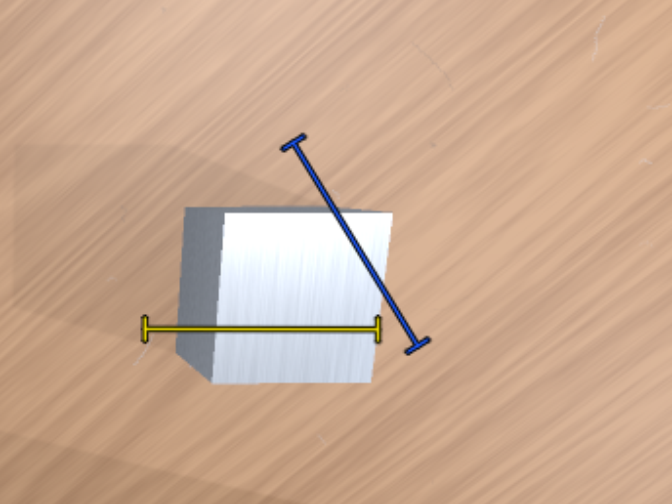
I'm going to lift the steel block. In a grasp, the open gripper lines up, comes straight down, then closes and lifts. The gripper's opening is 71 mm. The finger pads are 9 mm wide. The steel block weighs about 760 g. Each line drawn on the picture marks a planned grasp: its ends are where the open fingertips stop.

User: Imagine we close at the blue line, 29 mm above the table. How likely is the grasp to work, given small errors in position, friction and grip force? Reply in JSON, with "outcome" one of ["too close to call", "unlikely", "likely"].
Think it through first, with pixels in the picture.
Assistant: Open fingertips: [293, 142] and [417, 345]
Way in: clear.
The fingers overlap it by 19 mm from their tips.
They meet a corner or a slope.
That's too steep for friction to hold.
Answer: {"outcome": "unlikely"}
